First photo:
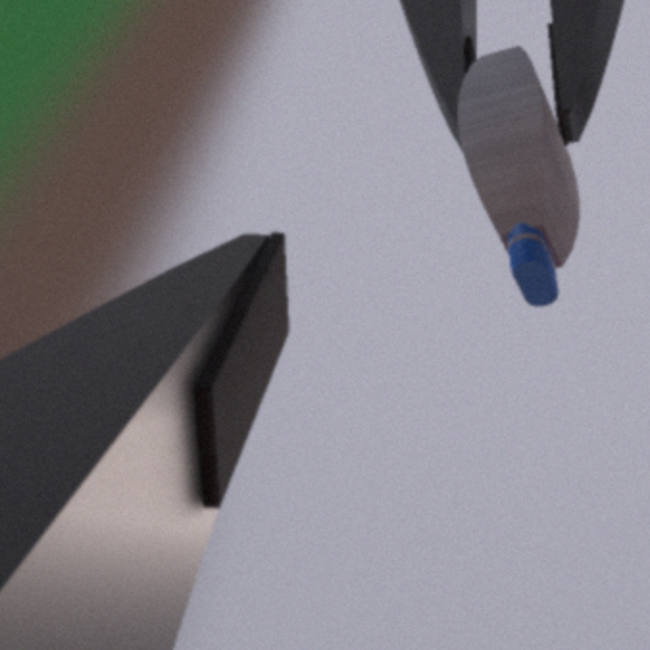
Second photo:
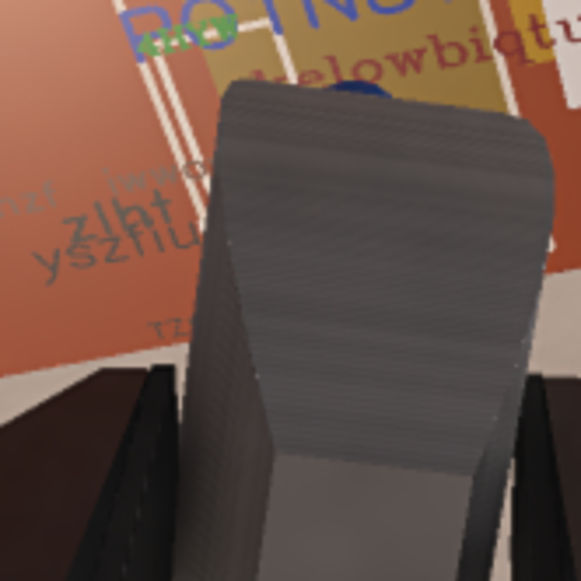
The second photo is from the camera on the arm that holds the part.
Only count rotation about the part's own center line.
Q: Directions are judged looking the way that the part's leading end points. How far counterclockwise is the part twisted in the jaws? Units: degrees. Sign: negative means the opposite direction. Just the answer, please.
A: -7
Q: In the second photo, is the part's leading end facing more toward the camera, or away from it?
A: Away
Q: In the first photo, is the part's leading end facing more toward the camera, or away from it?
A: Toward
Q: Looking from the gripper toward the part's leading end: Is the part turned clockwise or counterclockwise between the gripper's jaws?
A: Clockwise
